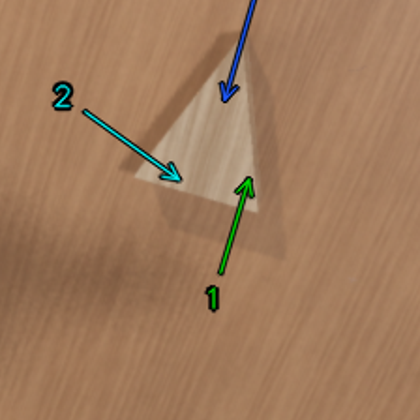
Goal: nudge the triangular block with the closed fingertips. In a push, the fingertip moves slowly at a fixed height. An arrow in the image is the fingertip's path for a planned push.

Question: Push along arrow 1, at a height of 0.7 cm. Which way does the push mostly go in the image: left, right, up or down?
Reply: up

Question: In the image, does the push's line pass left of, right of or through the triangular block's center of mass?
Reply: Right of it

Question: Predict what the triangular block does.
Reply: It slides, and turns counterclockwise by about 25° (seen from above).
